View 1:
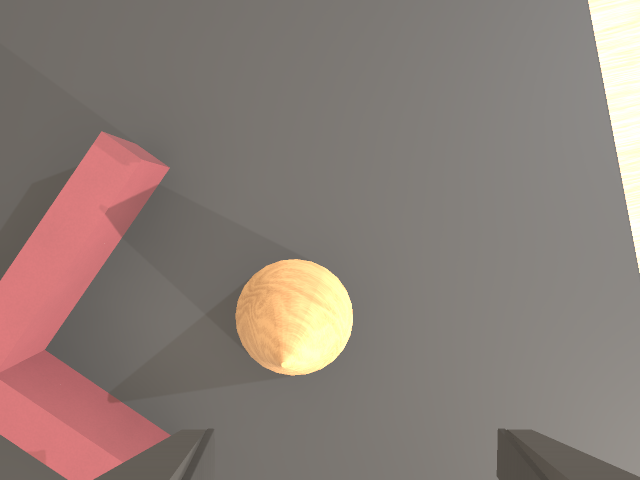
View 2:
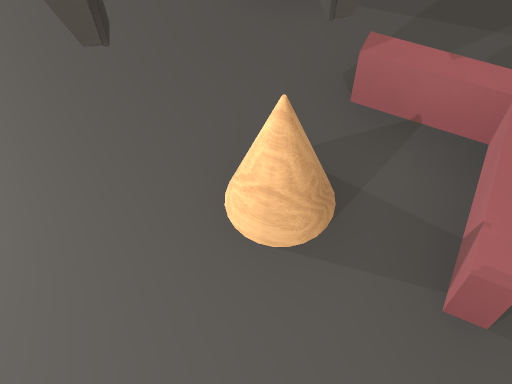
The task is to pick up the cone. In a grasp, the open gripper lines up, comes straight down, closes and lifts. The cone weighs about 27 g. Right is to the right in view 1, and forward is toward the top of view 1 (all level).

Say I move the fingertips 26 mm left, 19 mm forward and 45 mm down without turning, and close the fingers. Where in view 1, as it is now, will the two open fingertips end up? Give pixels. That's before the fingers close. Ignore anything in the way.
(168, 333) and (375, 333)

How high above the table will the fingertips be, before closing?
41 mm

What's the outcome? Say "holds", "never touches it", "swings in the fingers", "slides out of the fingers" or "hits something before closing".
holds

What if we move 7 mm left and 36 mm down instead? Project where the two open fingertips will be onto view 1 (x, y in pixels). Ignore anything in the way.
(216, 396) and (433, 396)

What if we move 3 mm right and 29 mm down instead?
(245, 406) and (472, 406)

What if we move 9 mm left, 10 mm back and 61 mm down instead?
(225, 397) and (412, 397)

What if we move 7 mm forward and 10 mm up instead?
(206, 442) and (512, 441)

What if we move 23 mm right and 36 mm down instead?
(307, 397) and (524, 396)

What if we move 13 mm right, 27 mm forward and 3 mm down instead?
(265, 344) and (542, 344)
